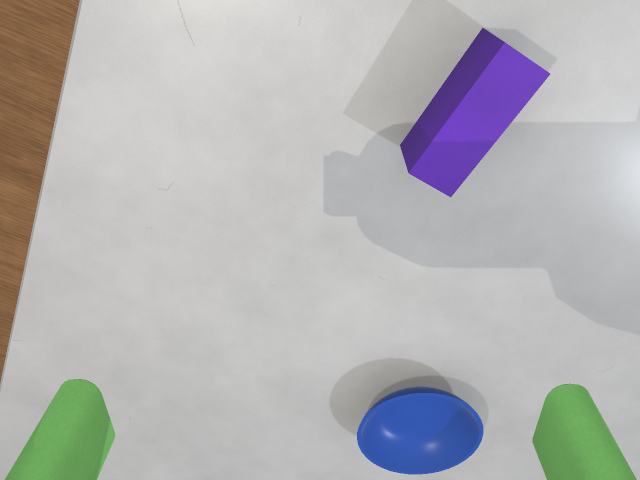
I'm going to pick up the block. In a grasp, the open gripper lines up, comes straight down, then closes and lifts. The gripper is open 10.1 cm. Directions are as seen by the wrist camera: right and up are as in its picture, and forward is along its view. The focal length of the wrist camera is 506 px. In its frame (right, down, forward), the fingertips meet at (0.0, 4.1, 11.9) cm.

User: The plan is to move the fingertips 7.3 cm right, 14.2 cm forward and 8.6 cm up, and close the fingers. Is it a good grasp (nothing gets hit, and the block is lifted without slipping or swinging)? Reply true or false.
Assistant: true
